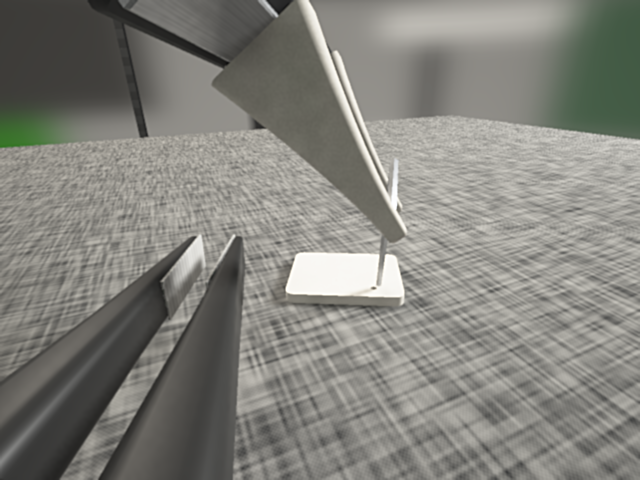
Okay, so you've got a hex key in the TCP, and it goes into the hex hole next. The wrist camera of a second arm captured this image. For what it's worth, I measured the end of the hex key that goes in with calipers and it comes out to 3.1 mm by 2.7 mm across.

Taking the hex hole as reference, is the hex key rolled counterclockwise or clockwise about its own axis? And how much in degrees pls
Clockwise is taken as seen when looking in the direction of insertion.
Unclear from this view: somewhere between 21 degrees clockwise and 43 degrees counterclockwise. I'd look again from closer, or from another side.
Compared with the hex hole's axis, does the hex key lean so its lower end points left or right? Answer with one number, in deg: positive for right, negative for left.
-2
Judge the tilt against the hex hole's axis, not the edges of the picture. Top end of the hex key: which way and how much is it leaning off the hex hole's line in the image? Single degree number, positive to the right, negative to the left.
2°
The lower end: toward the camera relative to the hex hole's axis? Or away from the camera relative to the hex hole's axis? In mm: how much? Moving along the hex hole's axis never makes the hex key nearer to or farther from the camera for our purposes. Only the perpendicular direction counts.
0.1 mm toward
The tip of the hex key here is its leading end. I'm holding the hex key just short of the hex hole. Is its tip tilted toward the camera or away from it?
Away from the camera.
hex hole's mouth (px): (373, 288)
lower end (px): (378, 284)
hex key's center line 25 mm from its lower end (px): (383, 248)
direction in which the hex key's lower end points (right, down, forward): [0.04, 0.69, 0.72]
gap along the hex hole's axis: 2.3 mm
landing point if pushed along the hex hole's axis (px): (378, 288)
